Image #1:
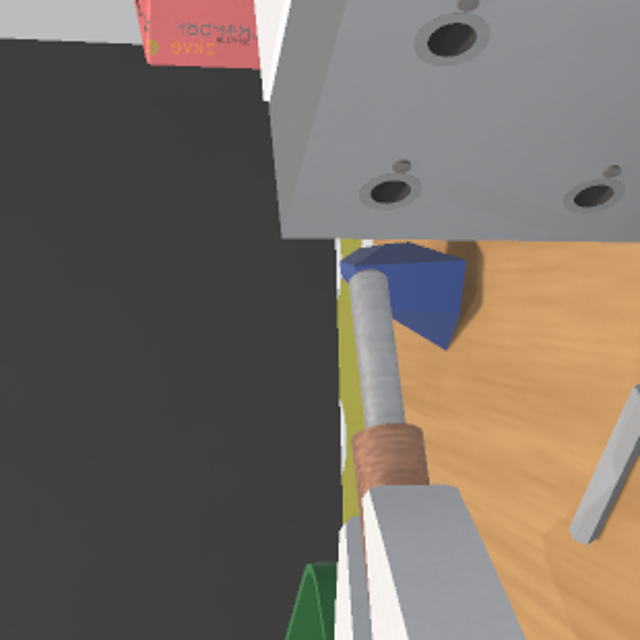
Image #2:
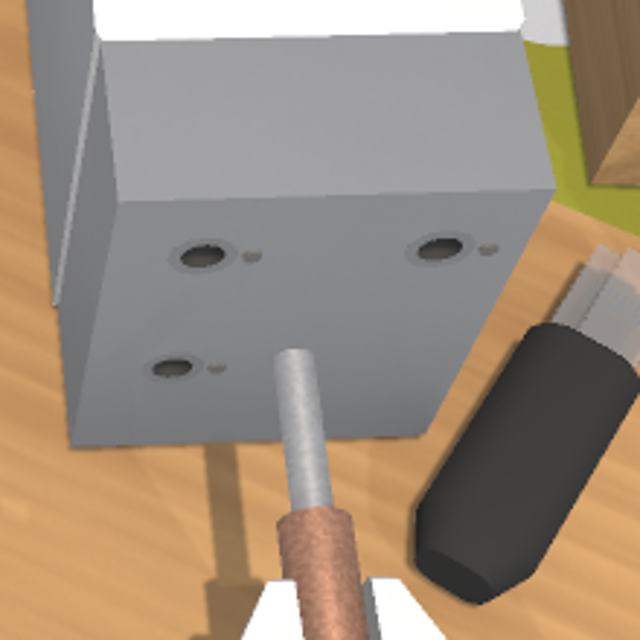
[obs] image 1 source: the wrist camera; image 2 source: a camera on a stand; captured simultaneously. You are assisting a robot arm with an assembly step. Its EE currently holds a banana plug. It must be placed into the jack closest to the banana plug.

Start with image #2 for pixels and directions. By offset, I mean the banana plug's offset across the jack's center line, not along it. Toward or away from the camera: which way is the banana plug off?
Toward the camera

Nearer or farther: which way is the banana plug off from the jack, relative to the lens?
Nearer

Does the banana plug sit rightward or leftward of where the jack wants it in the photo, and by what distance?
Rightward, 7.5 mm

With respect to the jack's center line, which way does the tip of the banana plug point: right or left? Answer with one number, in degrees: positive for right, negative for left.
1

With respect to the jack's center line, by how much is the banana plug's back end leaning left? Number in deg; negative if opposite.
1
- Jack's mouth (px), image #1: (390, 191)
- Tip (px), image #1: (367, 275)
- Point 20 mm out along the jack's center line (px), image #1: (412, 348)
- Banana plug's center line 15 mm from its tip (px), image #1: (383, 408)
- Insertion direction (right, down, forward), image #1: [-0.09, -0.93, 0.36]
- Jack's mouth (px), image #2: (202, 256)
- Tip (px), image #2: (292, 352)
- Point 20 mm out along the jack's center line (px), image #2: (225, 429)
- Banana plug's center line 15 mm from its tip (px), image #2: (310, 492)
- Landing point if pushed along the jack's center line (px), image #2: (273, 224)
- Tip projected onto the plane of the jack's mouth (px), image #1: (352, 157)
